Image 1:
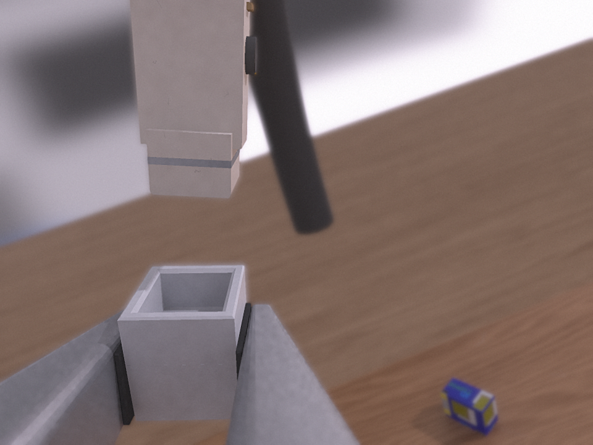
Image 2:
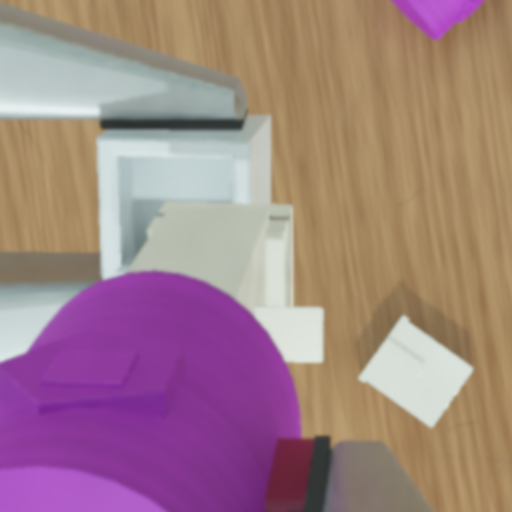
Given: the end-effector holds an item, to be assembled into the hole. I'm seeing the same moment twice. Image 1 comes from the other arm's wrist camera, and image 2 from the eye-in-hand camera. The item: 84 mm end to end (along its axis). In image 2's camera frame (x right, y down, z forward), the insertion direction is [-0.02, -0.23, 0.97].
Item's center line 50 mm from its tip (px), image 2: (155, 440)
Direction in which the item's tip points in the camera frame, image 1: [-0.06, 0.94, 0.34]
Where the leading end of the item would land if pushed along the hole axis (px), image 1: (205, 264)
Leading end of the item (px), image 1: (198, 186)
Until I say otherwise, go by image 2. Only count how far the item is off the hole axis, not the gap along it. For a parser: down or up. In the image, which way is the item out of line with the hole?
down
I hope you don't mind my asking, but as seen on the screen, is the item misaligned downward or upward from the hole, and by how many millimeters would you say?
Downward, 1.9 mm
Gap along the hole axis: 18.1 mm
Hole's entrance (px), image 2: (174, 213)
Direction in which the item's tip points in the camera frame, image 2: [-0.04, -0.29, 0.96]
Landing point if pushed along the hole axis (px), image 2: (250, 226)
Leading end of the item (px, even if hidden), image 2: (230, 260)
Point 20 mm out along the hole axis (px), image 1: (177, 193)
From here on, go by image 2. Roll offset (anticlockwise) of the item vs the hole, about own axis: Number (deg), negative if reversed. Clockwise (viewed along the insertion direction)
-0.4
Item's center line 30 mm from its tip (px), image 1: (194, 29)
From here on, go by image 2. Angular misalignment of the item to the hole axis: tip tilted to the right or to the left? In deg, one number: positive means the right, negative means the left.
-1.1
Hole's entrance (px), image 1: (188, 288)
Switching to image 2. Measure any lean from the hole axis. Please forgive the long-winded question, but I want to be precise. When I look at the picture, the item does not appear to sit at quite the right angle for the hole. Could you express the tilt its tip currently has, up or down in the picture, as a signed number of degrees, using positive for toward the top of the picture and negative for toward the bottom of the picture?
+3.4°
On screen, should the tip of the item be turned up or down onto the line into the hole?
down
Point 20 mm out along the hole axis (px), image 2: (142, 250)
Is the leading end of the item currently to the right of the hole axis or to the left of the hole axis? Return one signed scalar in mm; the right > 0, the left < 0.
10.5
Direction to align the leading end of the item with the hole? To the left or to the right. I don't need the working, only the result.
Left
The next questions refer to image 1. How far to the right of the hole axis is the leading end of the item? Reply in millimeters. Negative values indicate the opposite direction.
4.0
